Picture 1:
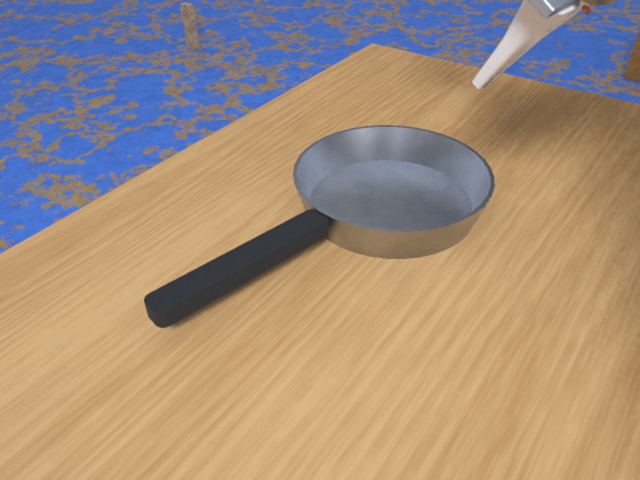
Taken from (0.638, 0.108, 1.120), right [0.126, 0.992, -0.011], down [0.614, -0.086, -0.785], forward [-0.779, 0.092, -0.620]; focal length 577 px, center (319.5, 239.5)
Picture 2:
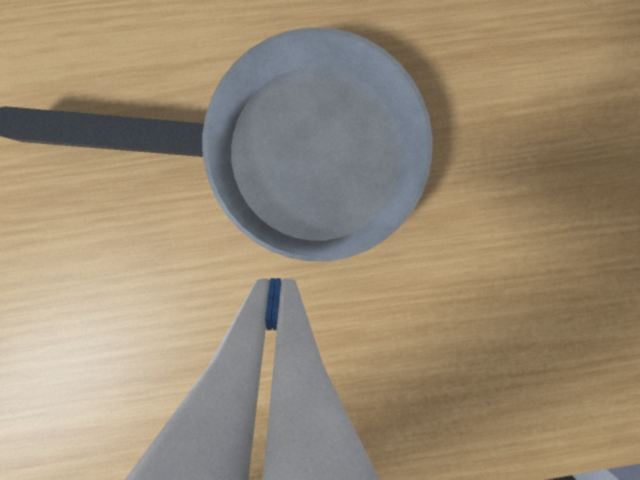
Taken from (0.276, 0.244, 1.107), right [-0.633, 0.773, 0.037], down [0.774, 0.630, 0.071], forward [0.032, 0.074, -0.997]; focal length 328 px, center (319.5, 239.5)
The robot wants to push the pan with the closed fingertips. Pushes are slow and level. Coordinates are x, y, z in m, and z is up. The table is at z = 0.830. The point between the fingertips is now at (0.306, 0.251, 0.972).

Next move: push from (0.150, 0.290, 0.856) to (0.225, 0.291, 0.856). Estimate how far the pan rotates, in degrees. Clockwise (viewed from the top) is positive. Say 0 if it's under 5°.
24
